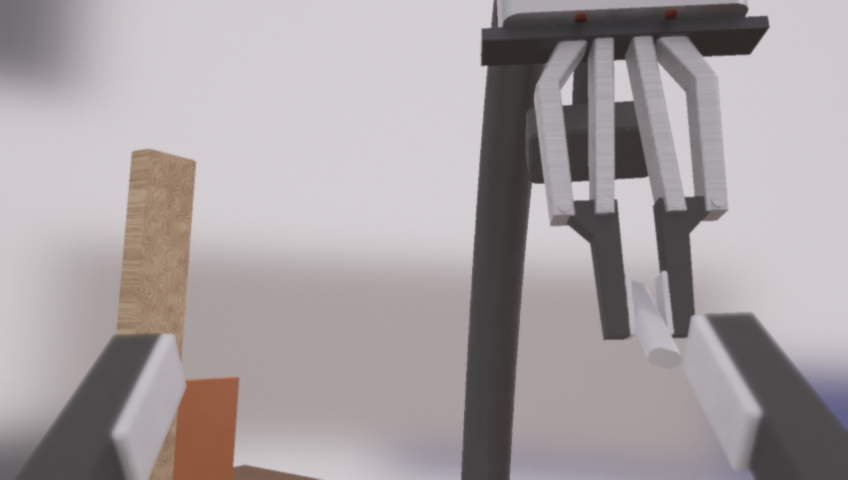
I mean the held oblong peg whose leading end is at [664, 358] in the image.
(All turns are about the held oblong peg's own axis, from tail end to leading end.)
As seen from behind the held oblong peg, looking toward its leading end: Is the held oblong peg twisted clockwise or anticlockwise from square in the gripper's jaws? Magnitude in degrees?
19° anticlockwise
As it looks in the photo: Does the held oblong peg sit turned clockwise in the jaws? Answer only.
yes
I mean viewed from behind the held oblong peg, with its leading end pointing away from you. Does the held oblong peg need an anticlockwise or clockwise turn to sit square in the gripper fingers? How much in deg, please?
19° clockwise
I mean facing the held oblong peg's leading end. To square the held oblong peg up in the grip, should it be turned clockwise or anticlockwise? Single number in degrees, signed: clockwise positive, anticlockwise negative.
-19
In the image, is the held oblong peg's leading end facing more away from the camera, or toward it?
toward
